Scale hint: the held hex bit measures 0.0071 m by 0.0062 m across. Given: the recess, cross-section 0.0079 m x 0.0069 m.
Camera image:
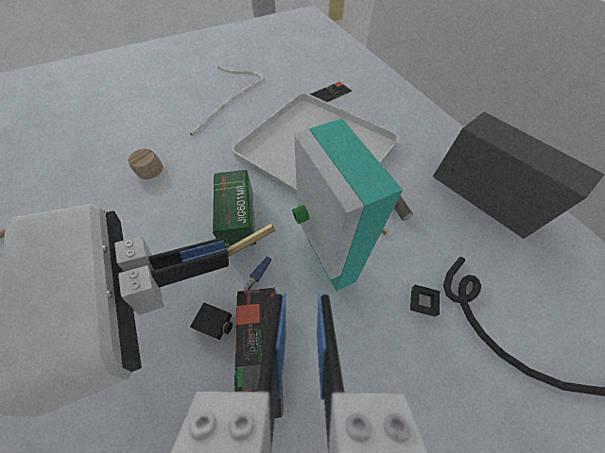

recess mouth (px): (295, 216)
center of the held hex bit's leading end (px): (273, 226)
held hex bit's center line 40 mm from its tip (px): (231, 250)
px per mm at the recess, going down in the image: 1.2
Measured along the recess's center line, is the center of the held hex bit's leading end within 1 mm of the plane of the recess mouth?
no
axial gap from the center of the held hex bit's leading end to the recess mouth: 1.94 cm
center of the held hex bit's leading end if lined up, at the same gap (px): (273, 225)
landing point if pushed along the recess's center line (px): (295, 218)
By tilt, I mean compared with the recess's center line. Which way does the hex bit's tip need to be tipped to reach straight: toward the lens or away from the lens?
Away from the lens, by 14°.
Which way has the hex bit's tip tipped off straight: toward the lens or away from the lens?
Toward the lens, by 14°.
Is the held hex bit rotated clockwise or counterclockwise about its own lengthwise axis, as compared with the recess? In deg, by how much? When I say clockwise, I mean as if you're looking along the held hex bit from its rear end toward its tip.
Unclear from this view: somewhere between 17° clockwise and 36° counterclockwise. I'd look again from closer, or from another side.
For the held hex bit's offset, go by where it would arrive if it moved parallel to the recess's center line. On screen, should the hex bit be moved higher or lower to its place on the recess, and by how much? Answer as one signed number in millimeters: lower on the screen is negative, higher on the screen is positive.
+1.3 mm
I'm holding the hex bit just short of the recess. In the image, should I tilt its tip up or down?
Down
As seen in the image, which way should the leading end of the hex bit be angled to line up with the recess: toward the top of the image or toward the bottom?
bottom
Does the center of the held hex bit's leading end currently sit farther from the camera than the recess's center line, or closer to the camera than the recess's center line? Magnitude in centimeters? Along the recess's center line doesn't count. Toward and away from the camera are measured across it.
Hard to tell from this view: probably between 0.80 cm closer and 1.00 cm farther. A closer look or another angle would help.
